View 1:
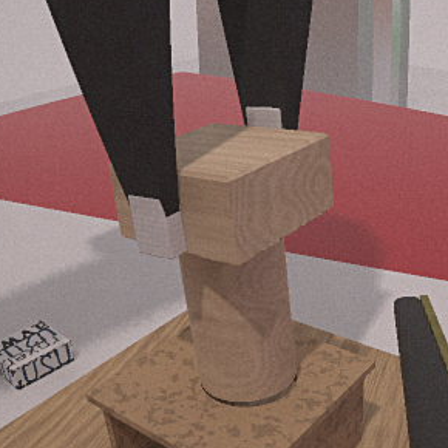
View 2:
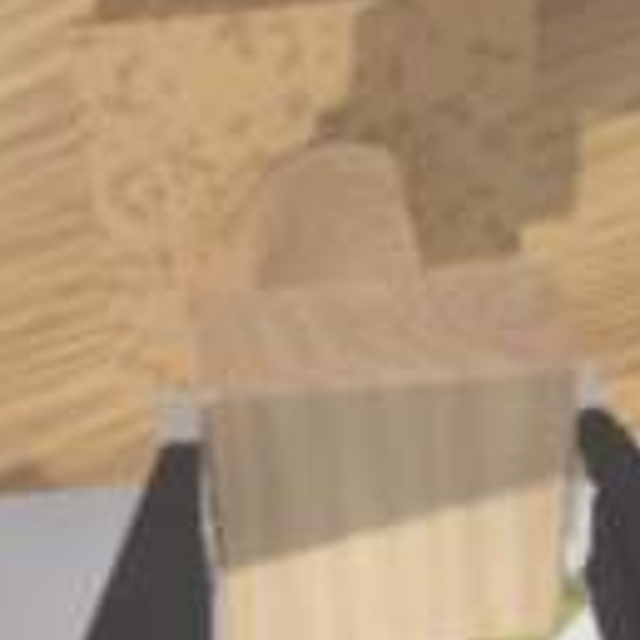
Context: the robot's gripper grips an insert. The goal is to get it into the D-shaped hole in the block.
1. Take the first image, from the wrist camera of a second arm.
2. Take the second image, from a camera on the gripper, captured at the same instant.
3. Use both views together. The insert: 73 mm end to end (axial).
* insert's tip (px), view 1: (248, 372)
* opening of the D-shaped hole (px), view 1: (248, 376)
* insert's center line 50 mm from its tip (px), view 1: (228, 225)
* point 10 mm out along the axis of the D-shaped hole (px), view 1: (246, 350)
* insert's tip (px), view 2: (337, 230)
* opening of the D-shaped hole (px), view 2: (337, 225)
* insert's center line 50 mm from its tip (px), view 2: (371, 415)
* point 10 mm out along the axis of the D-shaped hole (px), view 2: (344, 260)
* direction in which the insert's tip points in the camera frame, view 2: [-0.02, -0.64, 0.77]
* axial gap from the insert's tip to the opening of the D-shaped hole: 2 mm
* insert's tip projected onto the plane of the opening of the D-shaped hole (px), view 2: (336, 225)
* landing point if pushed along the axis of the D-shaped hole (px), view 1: (248, 376)

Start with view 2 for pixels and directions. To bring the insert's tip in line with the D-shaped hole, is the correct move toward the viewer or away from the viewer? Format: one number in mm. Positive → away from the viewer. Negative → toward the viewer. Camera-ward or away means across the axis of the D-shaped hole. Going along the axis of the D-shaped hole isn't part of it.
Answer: 0

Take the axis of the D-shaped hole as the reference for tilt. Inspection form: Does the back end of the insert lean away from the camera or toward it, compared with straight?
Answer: The back end leans 3.5° toward the camera.

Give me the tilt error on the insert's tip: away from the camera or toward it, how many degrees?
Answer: Away from the camera, 3.5°

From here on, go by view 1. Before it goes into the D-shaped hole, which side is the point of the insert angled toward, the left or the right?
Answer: It's angled toward the right.

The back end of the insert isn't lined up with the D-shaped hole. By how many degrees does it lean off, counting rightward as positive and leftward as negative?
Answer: -3.0°
